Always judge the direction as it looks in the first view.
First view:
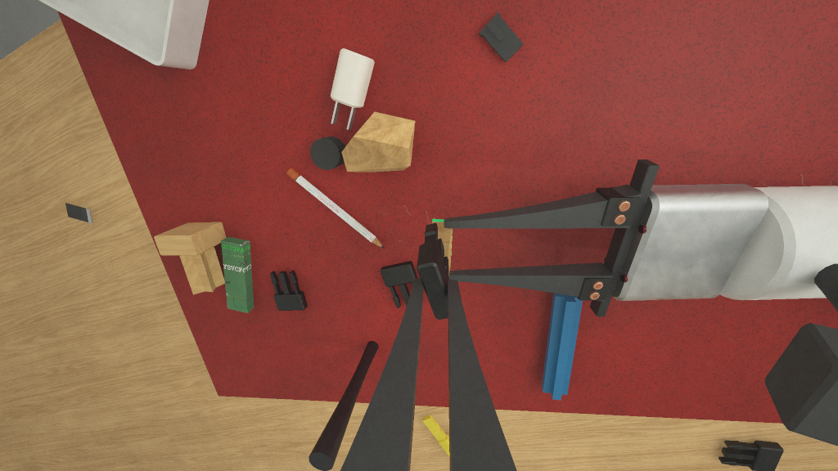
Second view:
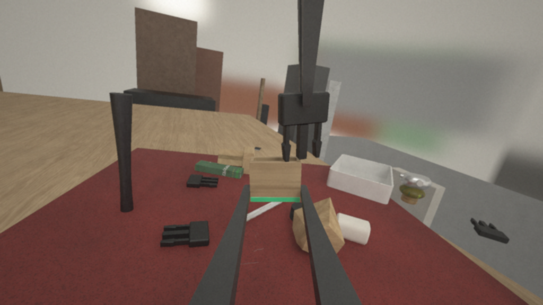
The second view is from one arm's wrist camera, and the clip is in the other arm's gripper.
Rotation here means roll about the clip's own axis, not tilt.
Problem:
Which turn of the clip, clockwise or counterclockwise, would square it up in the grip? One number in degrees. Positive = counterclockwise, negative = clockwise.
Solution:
-17
